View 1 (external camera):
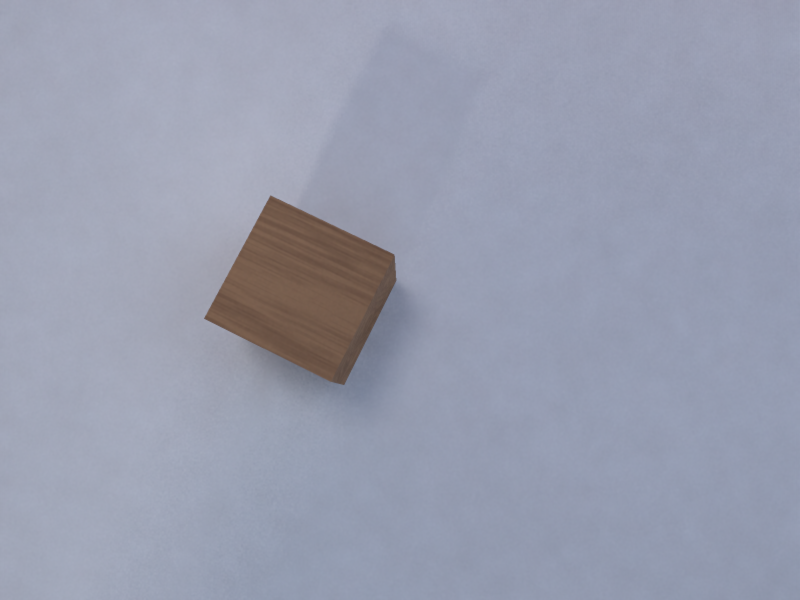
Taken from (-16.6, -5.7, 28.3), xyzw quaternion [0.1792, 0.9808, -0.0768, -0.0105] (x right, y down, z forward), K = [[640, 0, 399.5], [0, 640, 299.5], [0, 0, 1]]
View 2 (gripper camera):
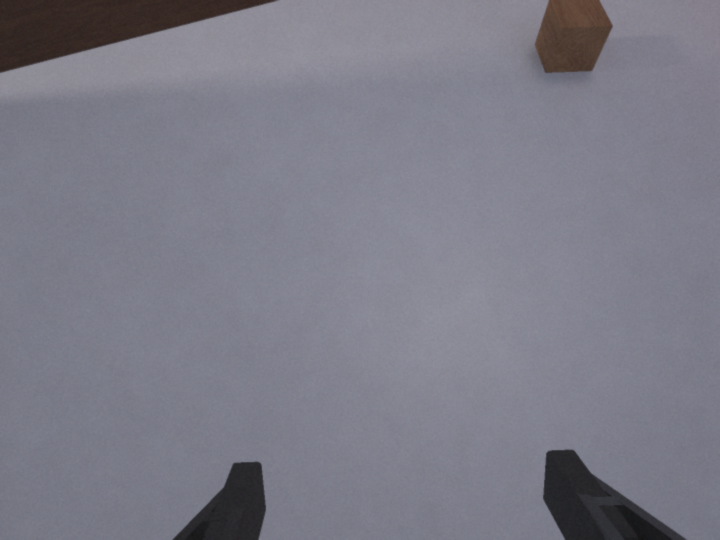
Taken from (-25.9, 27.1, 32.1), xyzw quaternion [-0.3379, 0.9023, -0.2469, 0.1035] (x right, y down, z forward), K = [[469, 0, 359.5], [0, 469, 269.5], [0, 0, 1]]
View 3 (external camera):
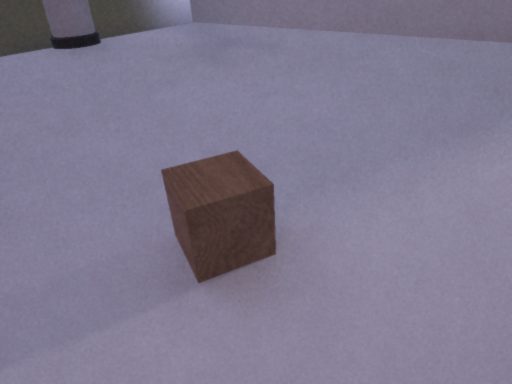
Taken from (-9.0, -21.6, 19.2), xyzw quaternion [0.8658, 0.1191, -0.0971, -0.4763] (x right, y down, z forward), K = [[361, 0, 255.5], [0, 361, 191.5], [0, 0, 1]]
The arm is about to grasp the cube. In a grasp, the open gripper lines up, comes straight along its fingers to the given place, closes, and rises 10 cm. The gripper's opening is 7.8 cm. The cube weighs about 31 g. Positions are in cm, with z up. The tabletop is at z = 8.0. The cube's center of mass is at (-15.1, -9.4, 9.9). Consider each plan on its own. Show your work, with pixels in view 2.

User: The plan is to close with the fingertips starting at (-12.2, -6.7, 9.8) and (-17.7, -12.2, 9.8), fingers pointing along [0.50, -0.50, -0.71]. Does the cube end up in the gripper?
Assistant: Open fingertips: (519, 38) and (618, 33)
Their height above the table: 1.8 cm
Way in: clear.
The fingers overlap it by 2.8 cm from their tips.
Width at the pads: 3.7 cm
Once gripped, the pads press on it head-on.
Weight: about 31 g
Center of mass: (571, 35)
The pads can hold that.
Answer: Yes.

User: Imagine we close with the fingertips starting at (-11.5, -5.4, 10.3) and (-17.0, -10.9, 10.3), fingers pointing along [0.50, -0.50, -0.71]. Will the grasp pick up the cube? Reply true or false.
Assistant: Open fingertips: (504, 37) and (605, 31)
Their height above the table: 2.3 cm
Way in: clear.
The fingers overlap it by 2.2 cm from their tips.
Width at the pads: 3.7 cm
Once gripped, the pads press on it head-on.
Weight: about 31 g
Center of mass: (571, 35)
The pads can hold that.
Answer: true

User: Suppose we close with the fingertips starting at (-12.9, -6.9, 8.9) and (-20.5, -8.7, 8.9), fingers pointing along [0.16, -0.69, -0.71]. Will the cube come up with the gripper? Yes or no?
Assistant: Open fingertips: (525, 50) and (626, 79)
Their height above the table: 0.9 cm
Way in: clear.
The fingers overlap it by 1.6 cm from their tips.
They meet a corner or a slope.
That's too steep for friction to hold.
Answer: No

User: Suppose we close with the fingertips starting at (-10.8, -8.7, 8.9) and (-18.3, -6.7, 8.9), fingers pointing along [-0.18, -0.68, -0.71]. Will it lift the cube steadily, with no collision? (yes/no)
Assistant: Open fingertips: (514, 31) and (587, 81)
Their height above the table: 0.9 cm
Way in: clear.
The fingers overlap it by 1.7 cm from their tips.
They only catch its edge, so the first finger pushes it aside.
Answer: no

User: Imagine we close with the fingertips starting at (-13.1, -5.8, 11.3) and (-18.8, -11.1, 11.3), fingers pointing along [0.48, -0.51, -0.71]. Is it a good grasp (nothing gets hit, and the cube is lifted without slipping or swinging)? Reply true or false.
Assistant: Open fingertips: (529, 30) and (635, 26)
Their height above the table: 3.3 cm
Way in: clear.
The fingers overlap it by 0.7 cm from their tips.
Width at the pads: 3.6 cm
Once gripped, the pads press on it head-on.
Weight: about 31 g
Center of mass: (571, 35)
The pads can hold that.
Answer: true

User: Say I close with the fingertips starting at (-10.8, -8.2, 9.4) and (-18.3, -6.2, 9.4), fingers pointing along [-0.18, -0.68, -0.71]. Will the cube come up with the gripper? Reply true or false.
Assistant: Open fingertips: (512, 27) and (586, 78)
Their height above the table: 1.4 cm
Way in: clear.
The fingers overlap it by 1.0 cm from their tips.
They meet a corner or a slope.
That's too steep for friction to hold.
Answer: false

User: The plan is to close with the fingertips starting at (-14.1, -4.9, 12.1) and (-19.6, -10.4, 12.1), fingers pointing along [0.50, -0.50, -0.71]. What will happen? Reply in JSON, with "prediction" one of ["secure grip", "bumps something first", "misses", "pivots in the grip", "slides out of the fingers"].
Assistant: Open fingertips: (538, 30) and (646, 24)
Their height above the table: 4.1 cm
Way in: clear.
Between the pads: nothing. They close 0.6 cm short of it.
Answer: {"prediction": "misses"}
